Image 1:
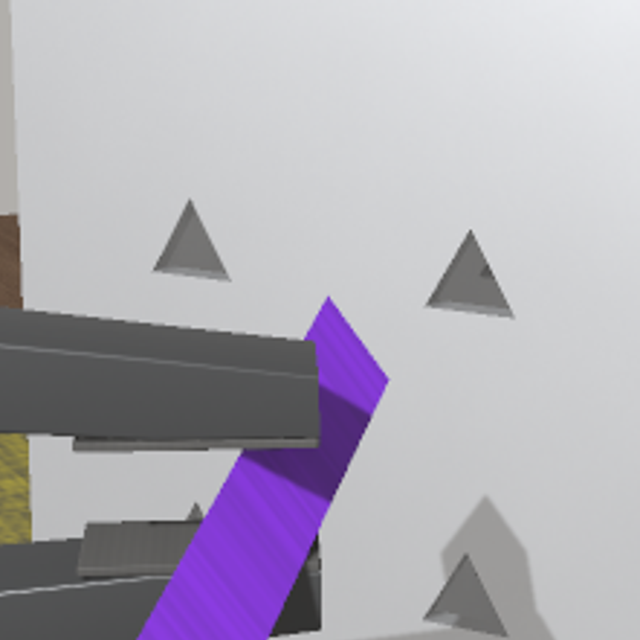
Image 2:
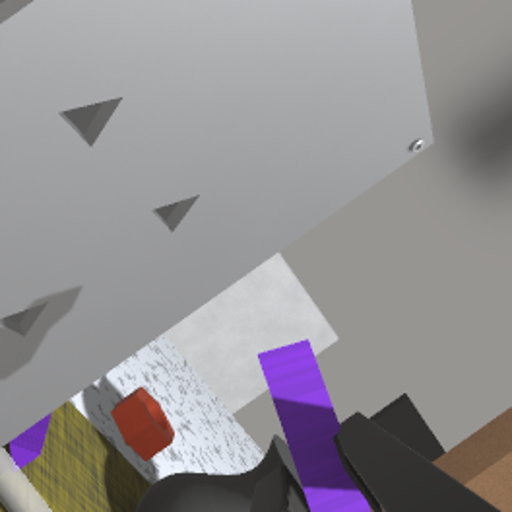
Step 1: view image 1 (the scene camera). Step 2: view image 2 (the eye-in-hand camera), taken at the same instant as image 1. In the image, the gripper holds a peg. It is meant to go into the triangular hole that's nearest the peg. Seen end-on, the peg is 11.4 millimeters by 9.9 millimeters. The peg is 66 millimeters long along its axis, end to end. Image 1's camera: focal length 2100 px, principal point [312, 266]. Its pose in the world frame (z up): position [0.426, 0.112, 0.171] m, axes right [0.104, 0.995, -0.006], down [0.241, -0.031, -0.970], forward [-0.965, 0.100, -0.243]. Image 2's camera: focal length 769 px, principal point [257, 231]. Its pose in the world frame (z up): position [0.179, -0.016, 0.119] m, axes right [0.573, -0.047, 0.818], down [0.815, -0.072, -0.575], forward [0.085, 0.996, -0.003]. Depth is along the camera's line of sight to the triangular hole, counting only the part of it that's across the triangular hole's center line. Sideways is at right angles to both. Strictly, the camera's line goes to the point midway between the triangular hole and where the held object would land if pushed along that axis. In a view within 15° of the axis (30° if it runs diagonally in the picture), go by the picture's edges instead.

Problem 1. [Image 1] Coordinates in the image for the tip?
[334, 350]
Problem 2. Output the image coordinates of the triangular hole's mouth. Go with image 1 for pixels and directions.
[469, 284]
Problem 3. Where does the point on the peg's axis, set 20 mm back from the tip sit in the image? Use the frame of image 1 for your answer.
[280, 453]
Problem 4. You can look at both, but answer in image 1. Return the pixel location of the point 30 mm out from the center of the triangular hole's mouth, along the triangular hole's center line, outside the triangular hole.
[359, 346]
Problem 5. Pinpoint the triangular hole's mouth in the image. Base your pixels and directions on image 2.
[174, 212]
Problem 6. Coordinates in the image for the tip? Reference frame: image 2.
[277, 350]
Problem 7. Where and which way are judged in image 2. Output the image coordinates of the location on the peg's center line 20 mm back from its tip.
[312, 448]
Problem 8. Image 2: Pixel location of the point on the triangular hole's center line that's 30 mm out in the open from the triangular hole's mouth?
[240, 316]
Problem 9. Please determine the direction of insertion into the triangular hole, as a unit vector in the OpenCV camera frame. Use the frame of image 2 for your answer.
[-0.50, -0.72, 0.48]
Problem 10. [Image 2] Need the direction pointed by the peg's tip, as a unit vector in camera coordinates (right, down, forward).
[-0.32, -0.90, 0.29]
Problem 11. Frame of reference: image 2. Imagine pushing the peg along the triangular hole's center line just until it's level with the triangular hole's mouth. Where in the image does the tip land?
[187, 210]
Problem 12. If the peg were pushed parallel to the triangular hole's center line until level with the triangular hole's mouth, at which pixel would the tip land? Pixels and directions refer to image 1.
[485, 267]
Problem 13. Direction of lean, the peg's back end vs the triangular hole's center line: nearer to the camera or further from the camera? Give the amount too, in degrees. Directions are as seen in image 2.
13 degrees further
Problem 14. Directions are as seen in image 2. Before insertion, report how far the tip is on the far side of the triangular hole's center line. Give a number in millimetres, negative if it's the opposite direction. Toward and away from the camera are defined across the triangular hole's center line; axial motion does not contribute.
1.8
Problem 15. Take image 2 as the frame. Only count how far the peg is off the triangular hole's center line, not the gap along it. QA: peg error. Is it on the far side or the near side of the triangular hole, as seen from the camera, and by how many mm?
Far side, 1.8 mm
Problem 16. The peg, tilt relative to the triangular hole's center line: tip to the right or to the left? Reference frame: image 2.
right
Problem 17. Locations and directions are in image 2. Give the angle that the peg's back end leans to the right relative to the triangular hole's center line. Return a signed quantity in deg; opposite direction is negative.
-14
